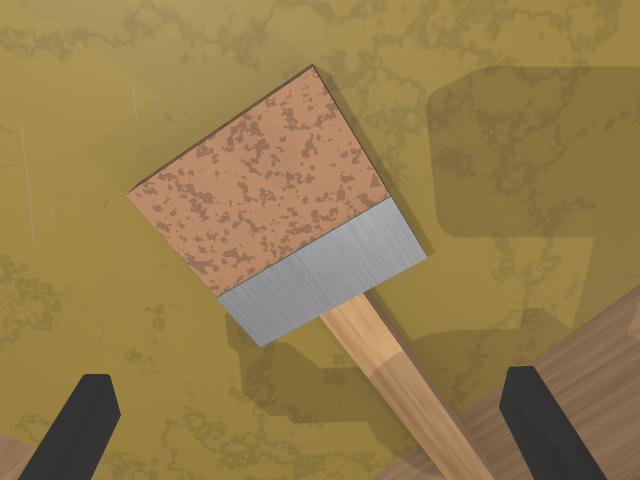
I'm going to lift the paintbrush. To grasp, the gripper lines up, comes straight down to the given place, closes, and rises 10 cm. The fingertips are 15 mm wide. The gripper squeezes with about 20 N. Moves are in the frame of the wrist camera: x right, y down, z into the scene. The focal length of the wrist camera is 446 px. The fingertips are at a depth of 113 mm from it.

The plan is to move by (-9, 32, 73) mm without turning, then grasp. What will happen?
A finger hits the paintbrush on the way in.

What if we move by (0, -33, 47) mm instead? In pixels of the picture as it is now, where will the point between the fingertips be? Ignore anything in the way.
(313, 256)

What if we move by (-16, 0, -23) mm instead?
(230, 430)

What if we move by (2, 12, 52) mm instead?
(320, 375)
